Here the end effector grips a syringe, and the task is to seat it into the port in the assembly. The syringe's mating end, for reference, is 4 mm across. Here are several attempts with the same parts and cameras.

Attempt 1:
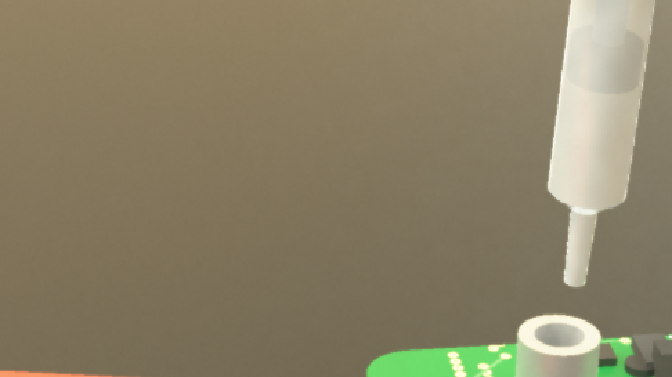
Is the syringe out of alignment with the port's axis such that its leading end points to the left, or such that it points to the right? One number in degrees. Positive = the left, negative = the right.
3
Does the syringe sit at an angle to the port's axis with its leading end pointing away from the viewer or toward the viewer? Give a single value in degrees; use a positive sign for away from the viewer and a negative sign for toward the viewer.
3
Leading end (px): (574, 281)
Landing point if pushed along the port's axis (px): (570, 334)

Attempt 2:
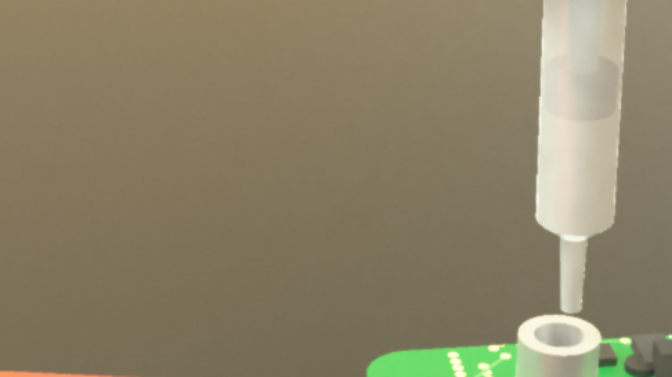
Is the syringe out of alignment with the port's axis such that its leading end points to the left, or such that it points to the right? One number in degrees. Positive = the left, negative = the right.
-2
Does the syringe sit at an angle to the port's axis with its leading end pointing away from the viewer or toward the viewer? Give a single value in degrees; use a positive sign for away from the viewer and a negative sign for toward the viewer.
2
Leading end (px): (570, 308)
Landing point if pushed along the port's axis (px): (568, 333)

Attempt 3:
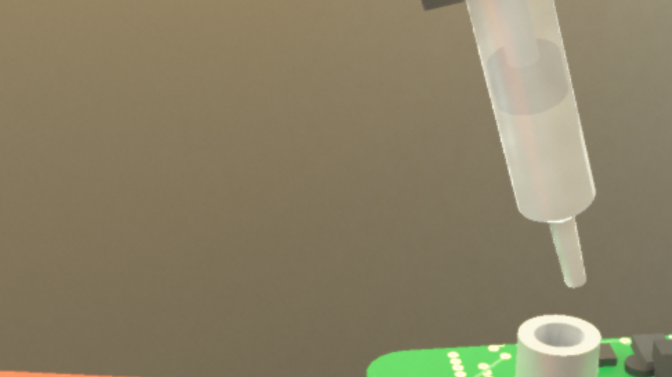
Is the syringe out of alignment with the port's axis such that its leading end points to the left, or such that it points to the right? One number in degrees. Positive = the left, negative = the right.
-14
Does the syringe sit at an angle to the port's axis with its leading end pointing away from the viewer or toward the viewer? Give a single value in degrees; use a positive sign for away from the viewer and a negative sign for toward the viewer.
11
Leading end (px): (575, 281)
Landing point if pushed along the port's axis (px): (571, 334)

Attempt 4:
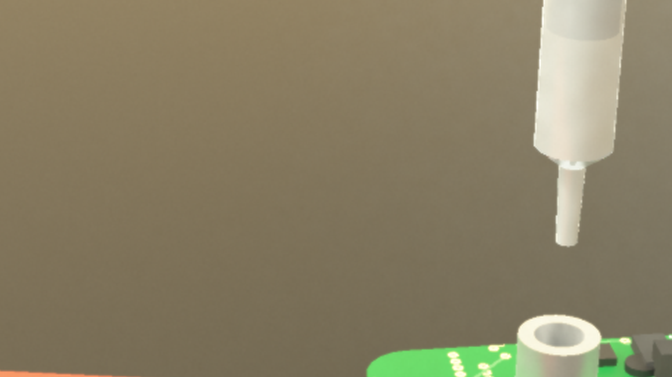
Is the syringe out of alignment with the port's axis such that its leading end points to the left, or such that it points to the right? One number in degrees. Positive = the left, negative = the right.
0
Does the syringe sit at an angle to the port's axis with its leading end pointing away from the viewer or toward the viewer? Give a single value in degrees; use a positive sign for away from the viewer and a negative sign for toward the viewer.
0
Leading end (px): (566, 241)
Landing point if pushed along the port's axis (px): (559, 334)

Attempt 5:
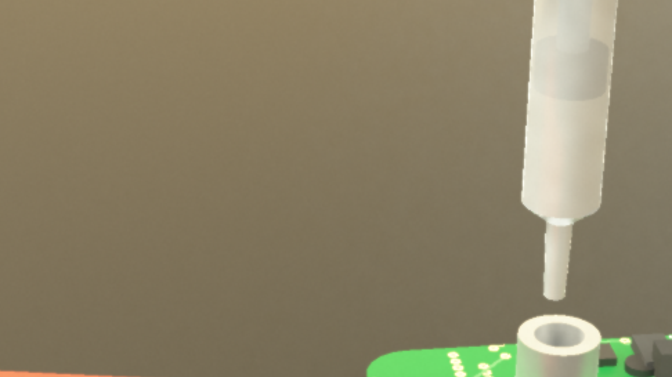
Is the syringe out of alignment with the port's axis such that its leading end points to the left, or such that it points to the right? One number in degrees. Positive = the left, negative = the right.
0
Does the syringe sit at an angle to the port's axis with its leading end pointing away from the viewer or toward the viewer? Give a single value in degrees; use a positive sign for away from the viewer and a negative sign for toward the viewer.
0
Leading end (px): (554, 295)
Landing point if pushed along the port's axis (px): (551, 338)

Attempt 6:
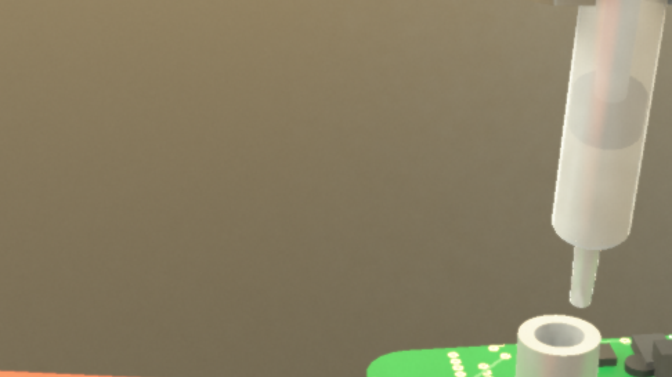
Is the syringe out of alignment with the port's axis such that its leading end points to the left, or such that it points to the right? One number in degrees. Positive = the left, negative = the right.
3
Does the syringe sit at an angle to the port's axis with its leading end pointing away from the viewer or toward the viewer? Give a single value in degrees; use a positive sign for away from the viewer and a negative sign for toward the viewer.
15
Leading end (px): (580, 300)
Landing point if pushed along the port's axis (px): (577, 333)

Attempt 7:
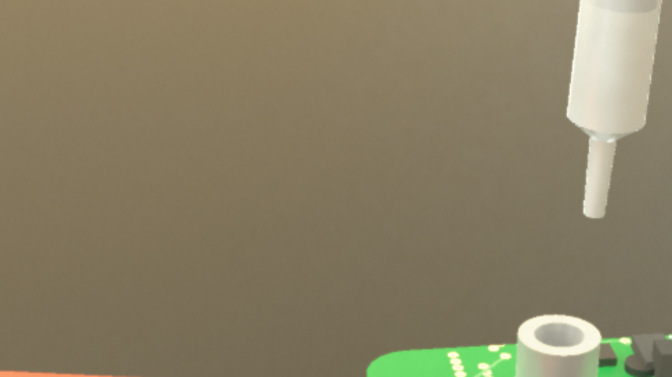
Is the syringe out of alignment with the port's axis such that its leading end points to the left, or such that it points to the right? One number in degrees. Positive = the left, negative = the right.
2
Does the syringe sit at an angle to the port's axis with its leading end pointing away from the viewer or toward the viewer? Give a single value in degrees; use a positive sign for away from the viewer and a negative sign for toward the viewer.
-1
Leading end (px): (593, 213)
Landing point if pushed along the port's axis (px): (585, 318)

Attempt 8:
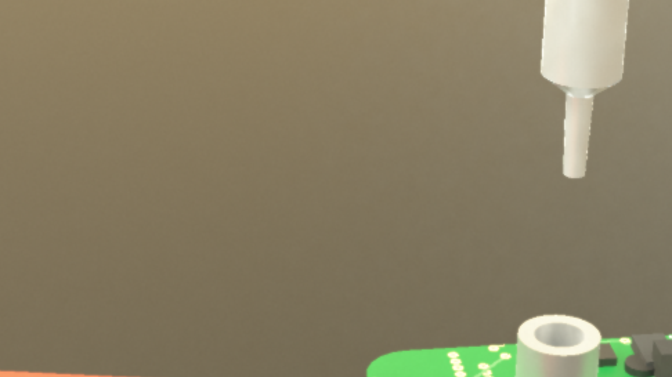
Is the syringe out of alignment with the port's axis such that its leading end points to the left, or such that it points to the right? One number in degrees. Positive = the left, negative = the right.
0
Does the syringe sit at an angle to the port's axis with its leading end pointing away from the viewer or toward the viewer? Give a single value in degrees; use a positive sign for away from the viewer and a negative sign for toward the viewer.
0
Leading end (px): (574, 173)
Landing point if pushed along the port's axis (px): (561, 339)
